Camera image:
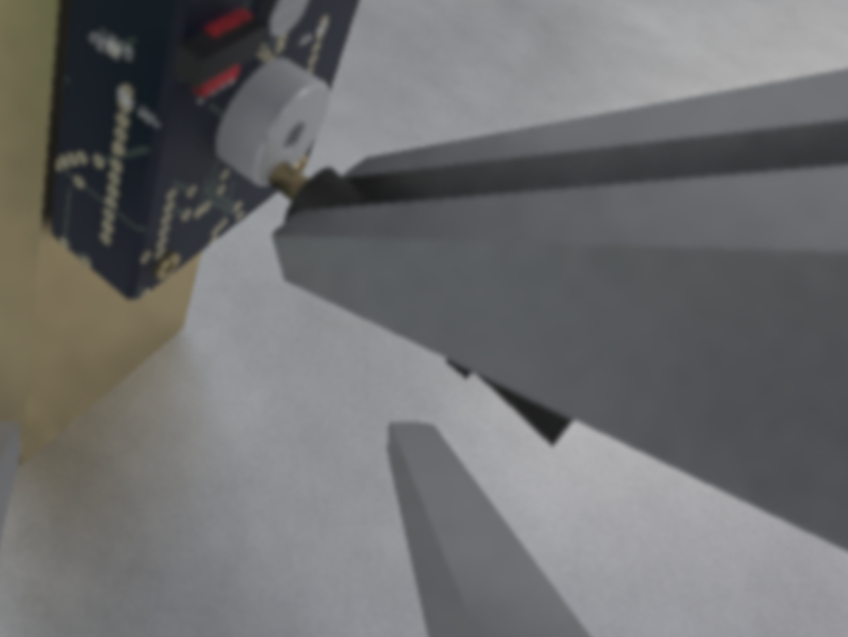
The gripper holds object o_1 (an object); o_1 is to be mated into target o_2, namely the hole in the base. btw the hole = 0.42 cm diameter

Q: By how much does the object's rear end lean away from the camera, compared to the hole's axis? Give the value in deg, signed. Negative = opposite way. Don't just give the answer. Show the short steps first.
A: If it were straight, the object would be seen about 71° from end-on
It's seen about 67° from end-on
Its rear end leans 71 - 67 = 4° closer to the camera, so its leading end points farther from the camera
Final answer: -4
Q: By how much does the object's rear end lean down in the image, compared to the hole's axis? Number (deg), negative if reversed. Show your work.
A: Leading end at (277, 172)
10 mm back along its center line: (339, 221)
If it were straight, that would be at (343, 218)
The difference has a component of 4.7 px down in the image
At about 8.46 px/mm, that's 4.7 / 8.46 = 0.6 mm
Its rear end leans asin(0.6 / 10) = 3° that way, so its leading end points up in the image
Final answer: 3
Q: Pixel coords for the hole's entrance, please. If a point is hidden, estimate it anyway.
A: (294, 136)
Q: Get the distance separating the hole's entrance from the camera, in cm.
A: 11.2 cm
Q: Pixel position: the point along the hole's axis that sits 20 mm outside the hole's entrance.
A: (433, 228)
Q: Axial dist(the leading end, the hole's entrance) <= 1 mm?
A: yes
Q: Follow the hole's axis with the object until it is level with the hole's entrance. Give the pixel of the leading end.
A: (273, 169)
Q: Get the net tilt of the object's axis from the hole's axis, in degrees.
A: 5°
